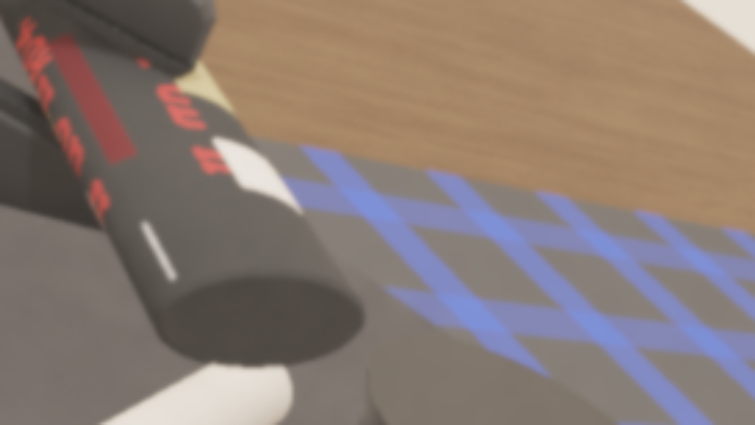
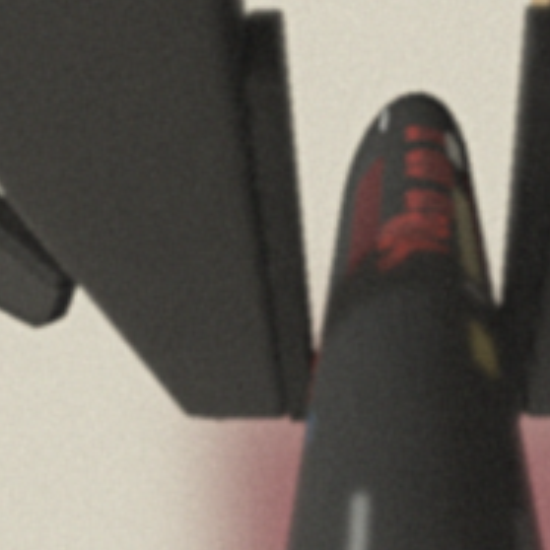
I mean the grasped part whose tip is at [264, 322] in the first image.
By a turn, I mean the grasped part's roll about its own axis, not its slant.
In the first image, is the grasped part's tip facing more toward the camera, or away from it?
toward
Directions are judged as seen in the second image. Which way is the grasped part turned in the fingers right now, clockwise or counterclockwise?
clockwise
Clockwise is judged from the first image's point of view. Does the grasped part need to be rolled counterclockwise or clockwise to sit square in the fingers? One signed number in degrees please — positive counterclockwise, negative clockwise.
-8
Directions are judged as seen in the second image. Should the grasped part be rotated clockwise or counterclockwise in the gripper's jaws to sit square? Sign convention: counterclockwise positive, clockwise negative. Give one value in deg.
8
